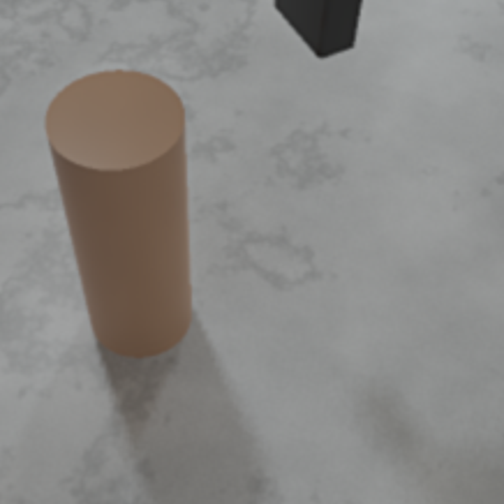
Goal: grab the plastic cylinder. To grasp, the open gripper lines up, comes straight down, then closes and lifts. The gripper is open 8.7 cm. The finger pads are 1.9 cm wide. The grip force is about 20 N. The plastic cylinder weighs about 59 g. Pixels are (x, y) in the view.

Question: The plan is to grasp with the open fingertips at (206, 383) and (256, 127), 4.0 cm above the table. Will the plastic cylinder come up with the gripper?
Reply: No.
